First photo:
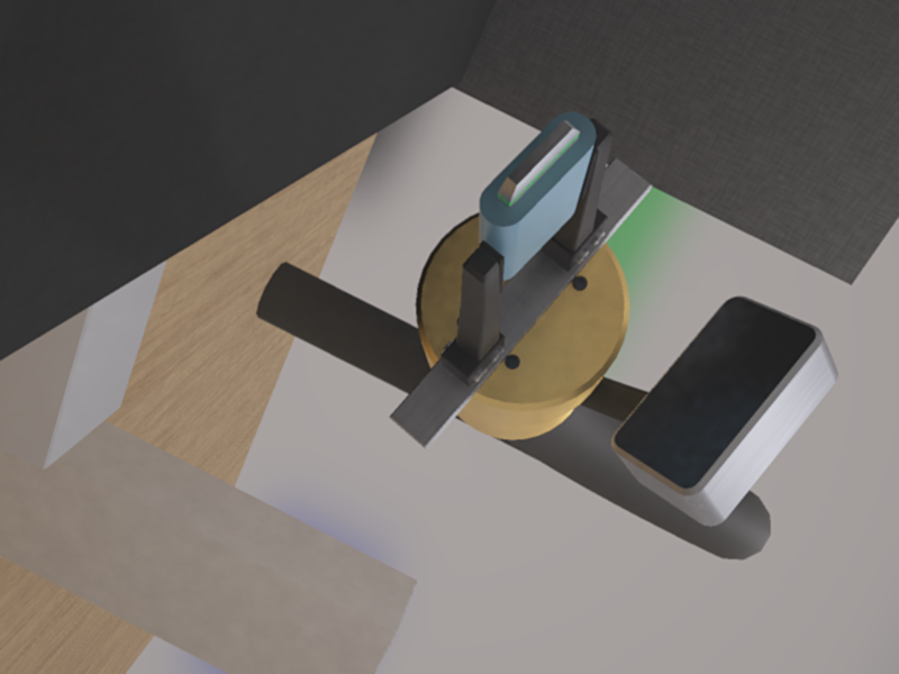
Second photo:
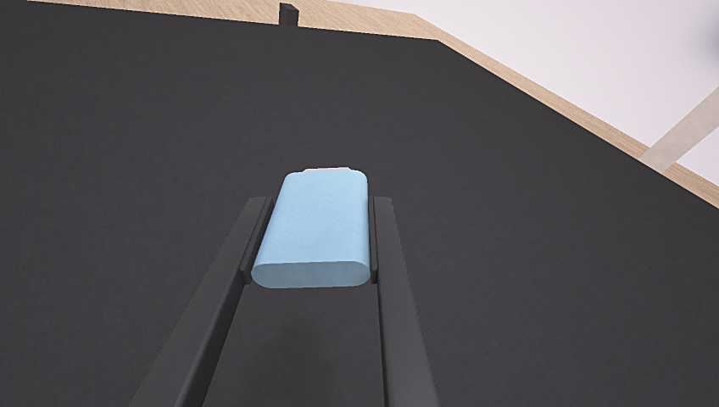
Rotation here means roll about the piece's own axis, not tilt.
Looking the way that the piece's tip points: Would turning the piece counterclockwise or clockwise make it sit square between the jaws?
Clockwise

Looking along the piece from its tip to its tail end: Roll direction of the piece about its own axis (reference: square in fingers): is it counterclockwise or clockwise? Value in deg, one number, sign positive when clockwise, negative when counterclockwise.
3

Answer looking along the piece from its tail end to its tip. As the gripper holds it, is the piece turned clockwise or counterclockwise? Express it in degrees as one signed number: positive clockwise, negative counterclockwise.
-3
